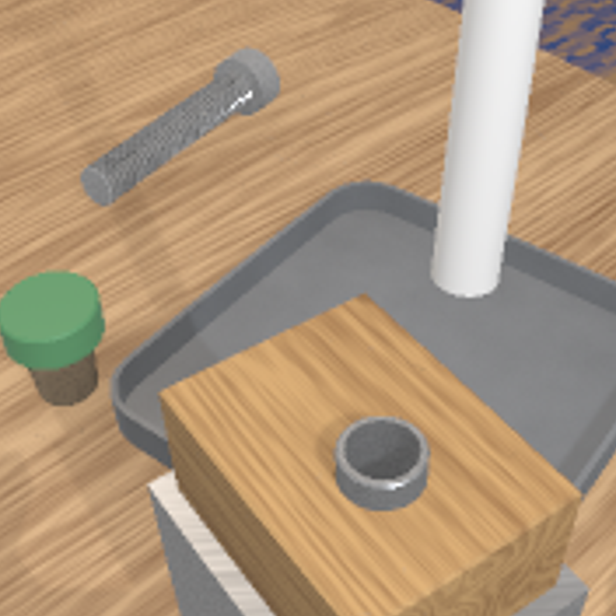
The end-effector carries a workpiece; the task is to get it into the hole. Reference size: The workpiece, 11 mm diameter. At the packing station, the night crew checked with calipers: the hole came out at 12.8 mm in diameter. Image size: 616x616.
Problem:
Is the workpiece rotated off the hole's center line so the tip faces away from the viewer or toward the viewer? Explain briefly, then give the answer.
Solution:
Tip at (464, 276)
30 mm back along its center line: (488, 112)
If it were straight, that would be at (480, 119)
The difference has a component of 8.4 px away from the viewer
At about 3.52 px/mm, that's 8.4 / 3.52 = 2.4 mm
Its top leans asin(2.4 / 30) = 5° that way, so its tip points toward the viewer
Answer: toward

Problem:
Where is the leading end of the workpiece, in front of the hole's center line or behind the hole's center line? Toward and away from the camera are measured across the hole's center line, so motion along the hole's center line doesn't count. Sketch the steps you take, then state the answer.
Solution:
Tip at (464, 276), hole at (382, 449)
Gap along the axis ≈ 22.2 mm
Pushed straight in, it lands at (454, 371)
Its miss has a component of 83.3 px away from the viewer
Scale that way ≈ 4.31 px/mm
Offset = 83.3 / 4.31 = 19.3 mm
Answer: behind

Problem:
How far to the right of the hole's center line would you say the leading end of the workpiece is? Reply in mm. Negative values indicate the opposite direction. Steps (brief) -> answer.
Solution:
Tip at (464, 276), hole at (382, 449)
Gap along the axis ≈ 22.2 mm
Pushed straight in, it lands at (454, 371)
Its miss has a component of 66.2 px to the right
Scale that way ≈ 5.83 px/mm
Offset = 66.2 / 5.83 = 11.4 mm
Answer: +11.4

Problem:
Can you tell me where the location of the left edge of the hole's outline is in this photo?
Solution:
(344, 446)

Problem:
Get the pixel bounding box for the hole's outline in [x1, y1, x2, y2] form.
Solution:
[343, 420, 421, 479]

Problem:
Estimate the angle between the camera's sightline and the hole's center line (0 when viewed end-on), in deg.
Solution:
40

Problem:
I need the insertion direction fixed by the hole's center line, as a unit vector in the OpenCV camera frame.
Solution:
[-0.02, 0.69, 0.72]

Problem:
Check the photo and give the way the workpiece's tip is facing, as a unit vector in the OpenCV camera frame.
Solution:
[-0.07, 0.74, 0.66]
